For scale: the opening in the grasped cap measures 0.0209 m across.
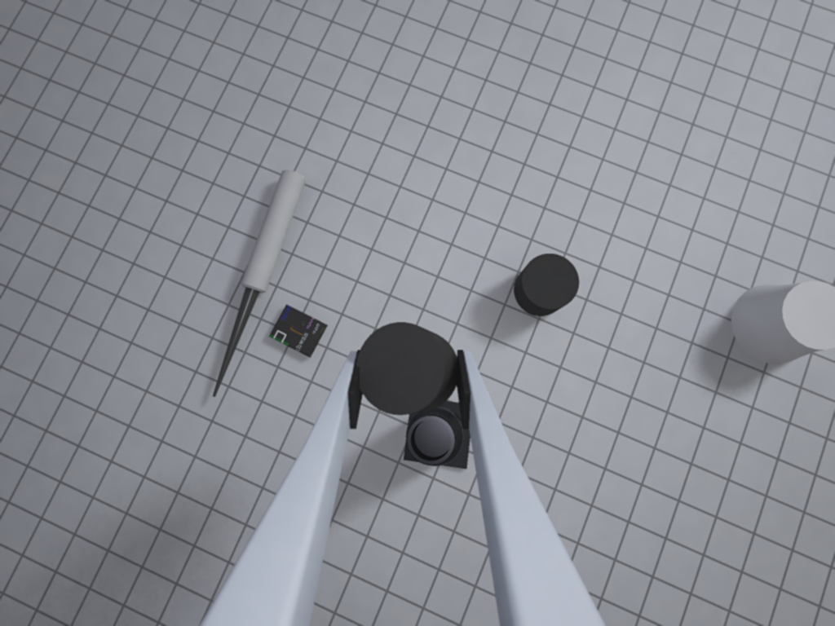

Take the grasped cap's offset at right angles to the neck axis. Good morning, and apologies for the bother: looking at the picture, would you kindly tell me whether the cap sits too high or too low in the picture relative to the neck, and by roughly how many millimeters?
Too high, by 25 mm

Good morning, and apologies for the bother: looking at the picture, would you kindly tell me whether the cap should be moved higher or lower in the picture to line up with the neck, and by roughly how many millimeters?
Lower, by 25 mm
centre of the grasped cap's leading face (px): (419, 370)
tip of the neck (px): (430, 440)
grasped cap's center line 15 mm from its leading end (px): (406, 368)
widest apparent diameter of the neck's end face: 51 px
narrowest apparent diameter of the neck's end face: 49 px
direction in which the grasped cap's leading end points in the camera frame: [0.26, 0.14, 0.96]
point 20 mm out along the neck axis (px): (426, 444)

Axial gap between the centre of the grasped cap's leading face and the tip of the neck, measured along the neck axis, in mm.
Can't tell exactly when looking along the axis: about 21 to 42 mm. A side view would settle it.
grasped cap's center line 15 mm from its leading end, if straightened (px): (414, 367)
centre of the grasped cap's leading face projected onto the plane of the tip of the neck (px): (429, 375)
